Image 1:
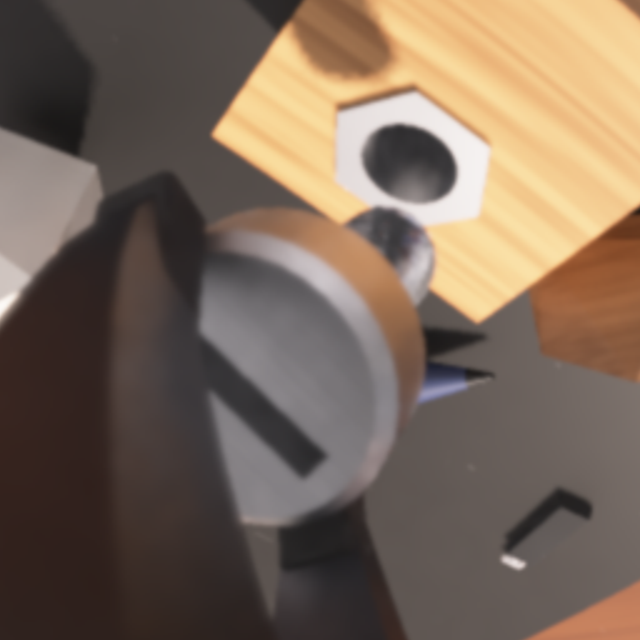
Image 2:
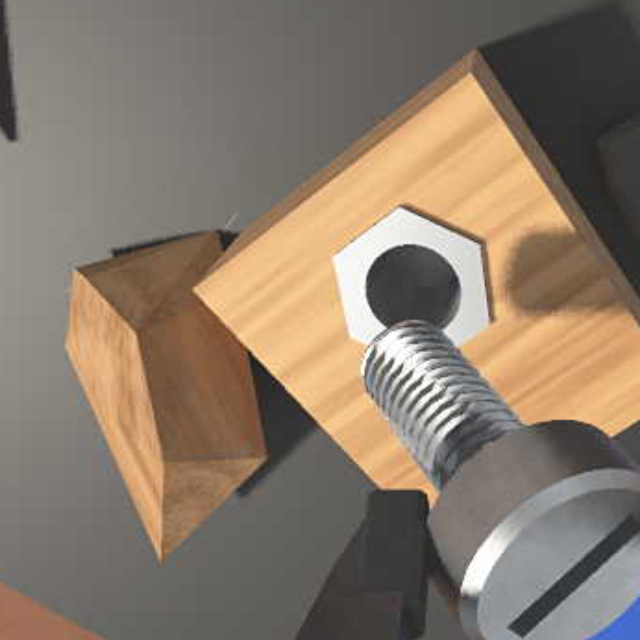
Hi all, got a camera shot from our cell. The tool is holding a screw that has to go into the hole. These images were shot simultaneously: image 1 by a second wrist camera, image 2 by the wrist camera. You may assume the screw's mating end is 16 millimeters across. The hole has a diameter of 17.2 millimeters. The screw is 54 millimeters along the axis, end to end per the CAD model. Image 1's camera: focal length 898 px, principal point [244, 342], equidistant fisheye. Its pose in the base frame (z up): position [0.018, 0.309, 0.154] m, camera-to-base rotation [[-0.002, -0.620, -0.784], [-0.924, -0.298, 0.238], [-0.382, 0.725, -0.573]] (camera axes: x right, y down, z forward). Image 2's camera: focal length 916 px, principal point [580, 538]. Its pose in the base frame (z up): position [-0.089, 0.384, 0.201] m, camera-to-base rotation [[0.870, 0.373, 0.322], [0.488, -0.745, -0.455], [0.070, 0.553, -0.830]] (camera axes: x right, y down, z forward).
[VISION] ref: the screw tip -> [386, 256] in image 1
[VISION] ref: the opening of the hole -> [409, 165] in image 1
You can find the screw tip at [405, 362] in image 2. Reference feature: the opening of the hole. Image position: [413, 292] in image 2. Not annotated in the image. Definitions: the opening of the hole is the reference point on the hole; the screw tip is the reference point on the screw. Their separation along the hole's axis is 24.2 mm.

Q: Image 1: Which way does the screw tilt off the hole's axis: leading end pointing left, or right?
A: right
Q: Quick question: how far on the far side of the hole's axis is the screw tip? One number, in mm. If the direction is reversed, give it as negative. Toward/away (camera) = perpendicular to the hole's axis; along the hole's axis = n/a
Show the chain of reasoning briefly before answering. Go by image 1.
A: Image 1: leading end at [386, 256], hole at [409, 165]
Image 2: leading end at [405, 362], hole at [413, 292]
Let g be the gap along the axis, d the offset away from image 1's camera, and s the offset to the right in image 1
s ≈ 2.4 mm
In image 1 it looks 13.7 mm out along the axis: 0.65 g + 0.76 d - 0.01 s = 13.7
In image 2 it looks 1.5 mm across the axis (right is positive): -0.94 d - 0.35 s = 1.5
Solving: g = 24.0 mm, d = -2.5 mm
Answer: -2.5
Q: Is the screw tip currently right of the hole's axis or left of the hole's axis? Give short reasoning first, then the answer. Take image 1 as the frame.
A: Leading end at [386, 256], hole at [409, 165]
Gap along the axis ≈ 24.2 mm
Pushed straight in, it lands at [426, 160]
Its miss has a component of 14.4 px right
Scale that way ≈ 5.99 px/mm
Offset = 14.4 / 5.99 = 2.4 mm
Answer: right
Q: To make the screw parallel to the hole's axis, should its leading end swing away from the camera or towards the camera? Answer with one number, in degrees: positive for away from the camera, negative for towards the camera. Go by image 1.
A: -27
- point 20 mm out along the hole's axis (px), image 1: [375, 242]
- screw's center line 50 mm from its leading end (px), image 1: [253, 377]
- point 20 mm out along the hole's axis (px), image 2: [403, 333]
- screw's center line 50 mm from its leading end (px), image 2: [560, 557]
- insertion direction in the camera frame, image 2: [-0.07, -0.55, 0.83]
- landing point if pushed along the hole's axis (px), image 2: [417, 310]
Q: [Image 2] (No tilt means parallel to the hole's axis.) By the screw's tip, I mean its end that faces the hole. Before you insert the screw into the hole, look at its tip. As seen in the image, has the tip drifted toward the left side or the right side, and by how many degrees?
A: The left side, 29 degrees
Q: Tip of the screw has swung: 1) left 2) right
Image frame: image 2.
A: 1
